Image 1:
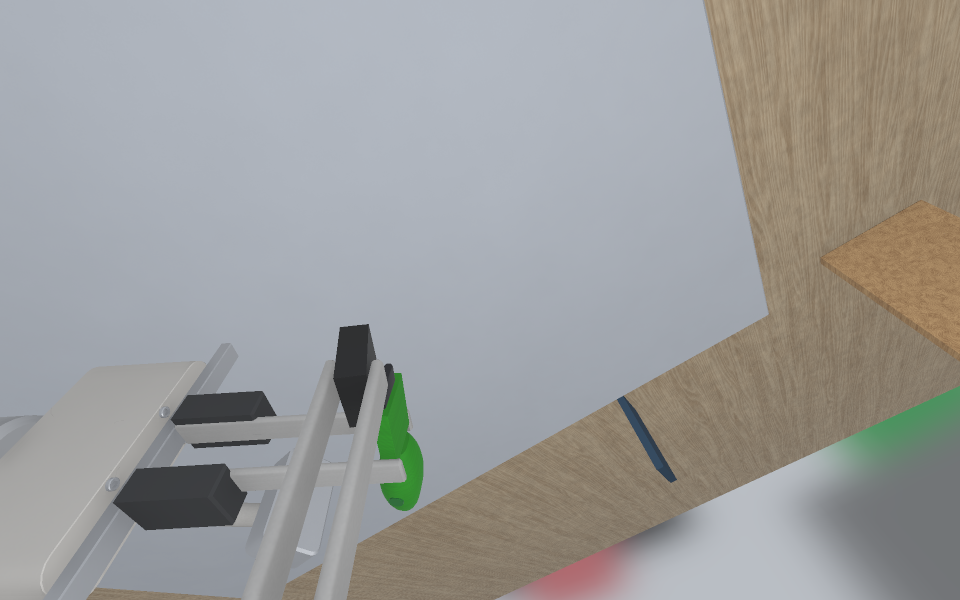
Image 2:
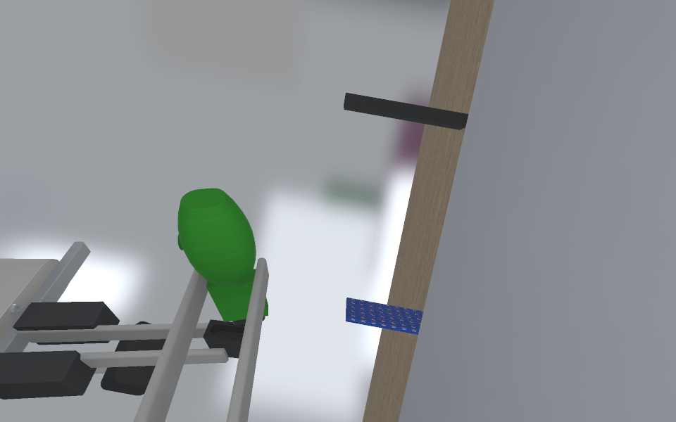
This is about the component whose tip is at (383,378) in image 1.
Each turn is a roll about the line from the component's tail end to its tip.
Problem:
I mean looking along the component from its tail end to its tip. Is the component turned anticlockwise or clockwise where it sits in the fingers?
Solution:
Anticlockwise
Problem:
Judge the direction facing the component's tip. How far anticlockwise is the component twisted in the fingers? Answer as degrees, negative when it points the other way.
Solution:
-6
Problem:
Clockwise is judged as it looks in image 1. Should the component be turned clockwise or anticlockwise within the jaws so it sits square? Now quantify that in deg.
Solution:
6° anticlockwise
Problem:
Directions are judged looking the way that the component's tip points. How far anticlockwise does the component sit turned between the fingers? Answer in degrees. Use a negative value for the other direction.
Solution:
6
